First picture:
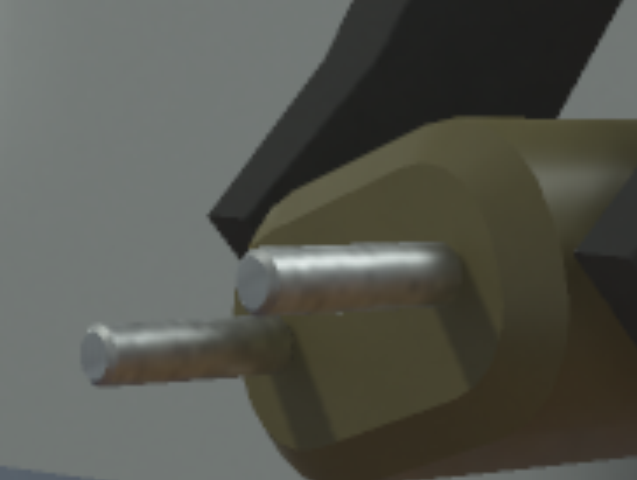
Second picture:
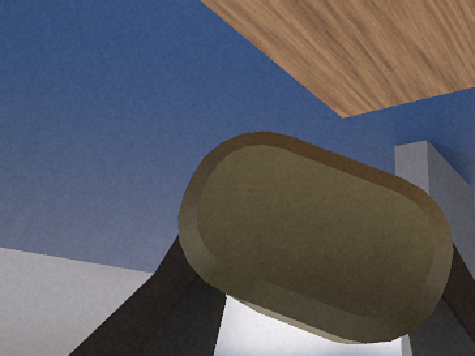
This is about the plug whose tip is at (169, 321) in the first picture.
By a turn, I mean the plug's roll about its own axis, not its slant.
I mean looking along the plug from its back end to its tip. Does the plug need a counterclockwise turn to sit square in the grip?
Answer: Yes
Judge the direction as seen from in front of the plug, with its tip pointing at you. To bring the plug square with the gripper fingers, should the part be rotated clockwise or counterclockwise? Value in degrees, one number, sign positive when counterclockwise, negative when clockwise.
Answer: -20
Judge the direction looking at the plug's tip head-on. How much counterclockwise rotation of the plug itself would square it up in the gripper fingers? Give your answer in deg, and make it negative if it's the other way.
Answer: -20
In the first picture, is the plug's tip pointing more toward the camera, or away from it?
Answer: Toward
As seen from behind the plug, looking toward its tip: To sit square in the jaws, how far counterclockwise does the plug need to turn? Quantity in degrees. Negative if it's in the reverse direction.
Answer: 20
